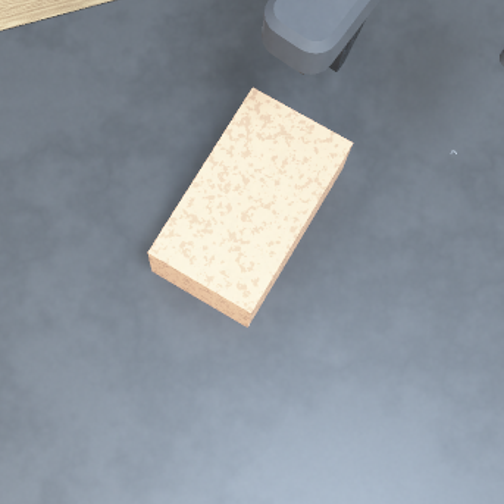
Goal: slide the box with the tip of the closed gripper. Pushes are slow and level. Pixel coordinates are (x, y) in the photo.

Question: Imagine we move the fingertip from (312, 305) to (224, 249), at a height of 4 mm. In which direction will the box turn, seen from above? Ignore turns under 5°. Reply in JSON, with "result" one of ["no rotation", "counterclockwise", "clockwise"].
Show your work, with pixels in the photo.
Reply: In the photo, it goes mostly left.
The center of mass is at (250, 208). Projected to the push's height, it's at (248, 217).
The push's line passes below the center of mass.
Pushing left, below the center of mass, turns it clockwise.
Answer: {"result": "clockwise"}
